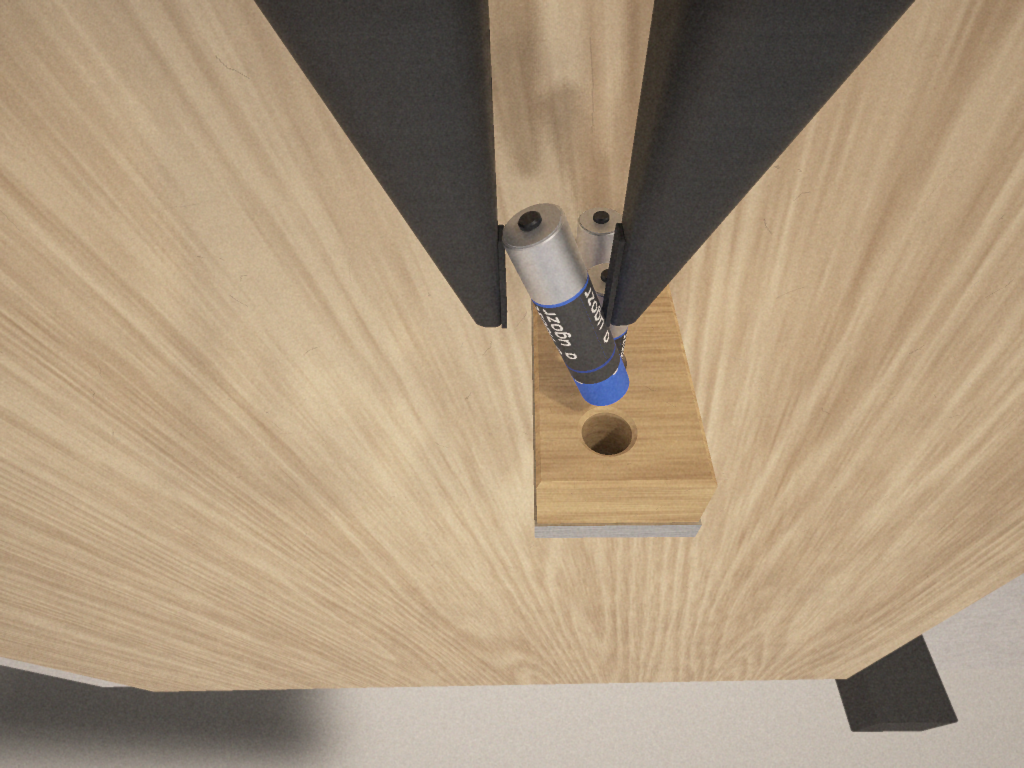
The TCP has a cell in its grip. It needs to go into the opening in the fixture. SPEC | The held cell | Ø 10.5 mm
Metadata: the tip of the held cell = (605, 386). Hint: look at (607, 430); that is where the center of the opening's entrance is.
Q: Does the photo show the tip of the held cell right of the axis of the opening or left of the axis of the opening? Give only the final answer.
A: left
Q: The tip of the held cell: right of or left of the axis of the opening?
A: left
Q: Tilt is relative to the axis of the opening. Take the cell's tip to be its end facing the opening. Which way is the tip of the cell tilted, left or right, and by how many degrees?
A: Right, 19 degrees
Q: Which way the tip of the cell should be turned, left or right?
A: It should be turned to the left.
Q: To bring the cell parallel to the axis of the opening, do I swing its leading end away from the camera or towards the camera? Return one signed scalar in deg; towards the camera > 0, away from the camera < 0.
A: 5
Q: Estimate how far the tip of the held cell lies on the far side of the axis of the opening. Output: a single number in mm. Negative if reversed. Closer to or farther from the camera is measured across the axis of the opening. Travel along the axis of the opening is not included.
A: 5.0
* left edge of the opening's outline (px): (582, 426)
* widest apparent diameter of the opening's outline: 51 px
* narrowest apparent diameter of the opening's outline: 42 px
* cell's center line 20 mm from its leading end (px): (577, 325)
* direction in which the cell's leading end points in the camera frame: [0.38, 0.56, 0.73]
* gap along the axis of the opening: 9.2 mm
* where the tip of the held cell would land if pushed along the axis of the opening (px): (601, 410)
